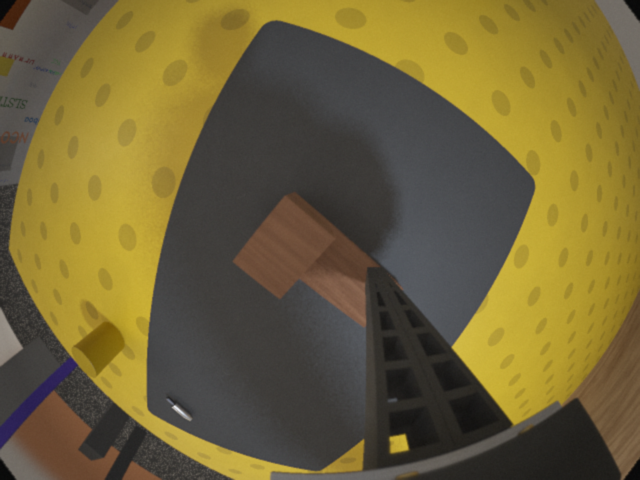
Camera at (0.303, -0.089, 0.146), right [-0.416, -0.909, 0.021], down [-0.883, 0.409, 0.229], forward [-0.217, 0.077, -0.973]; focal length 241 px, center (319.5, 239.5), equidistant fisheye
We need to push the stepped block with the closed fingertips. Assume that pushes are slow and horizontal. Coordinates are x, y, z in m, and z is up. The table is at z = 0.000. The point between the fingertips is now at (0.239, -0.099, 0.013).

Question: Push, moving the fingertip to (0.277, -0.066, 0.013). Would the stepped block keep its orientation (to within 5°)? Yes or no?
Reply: Yes

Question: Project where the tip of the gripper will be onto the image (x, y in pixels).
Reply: (296, 244)

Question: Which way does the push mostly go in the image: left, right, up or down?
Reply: left

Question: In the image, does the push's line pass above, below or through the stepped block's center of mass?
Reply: Through it

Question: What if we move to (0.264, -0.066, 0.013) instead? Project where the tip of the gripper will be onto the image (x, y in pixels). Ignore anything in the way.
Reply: (306, 263)

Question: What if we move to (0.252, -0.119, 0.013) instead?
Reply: (395, 243)
